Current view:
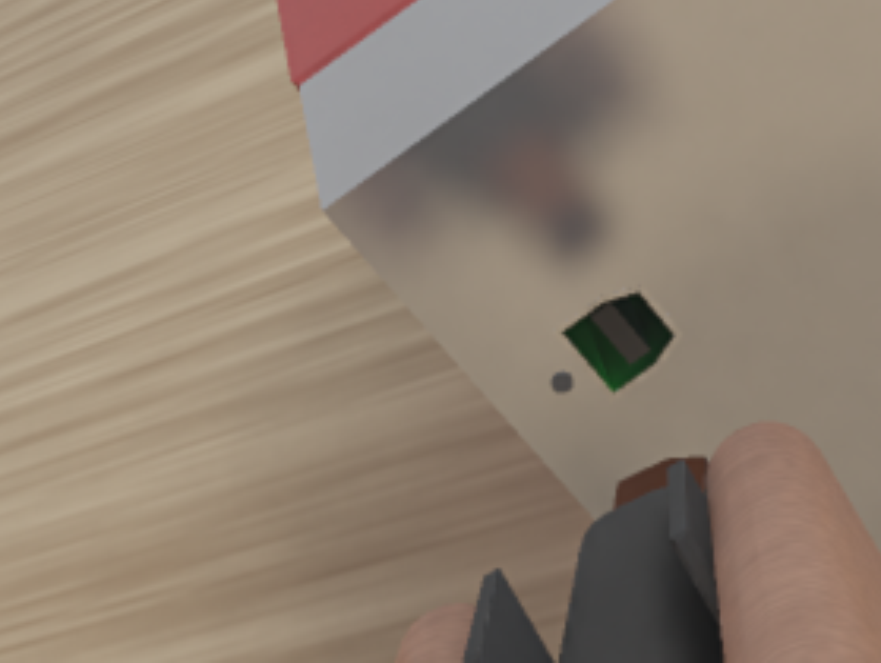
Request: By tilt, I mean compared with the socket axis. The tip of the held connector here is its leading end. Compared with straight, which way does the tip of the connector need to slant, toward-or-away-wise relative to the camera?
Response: Toward the camera
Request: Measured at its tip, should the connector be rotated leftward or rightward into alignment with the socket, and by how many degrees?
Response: Leftward, 11.9°
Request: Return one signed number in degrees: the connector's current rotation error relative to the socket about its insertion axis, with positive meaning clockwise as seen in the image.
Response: 6.1
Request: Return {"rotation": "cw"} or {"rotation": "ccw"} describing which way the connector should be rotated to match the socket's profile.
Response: {"rotation": "ccw"}
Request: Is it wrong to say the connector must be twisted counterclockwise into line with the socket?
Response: No
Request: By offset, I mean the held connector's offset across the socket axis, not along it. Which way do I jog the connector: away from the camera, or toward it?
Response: toward
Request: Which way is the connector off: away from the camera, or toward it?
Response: away
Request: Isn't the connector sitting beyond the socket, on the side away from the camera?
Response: Yes
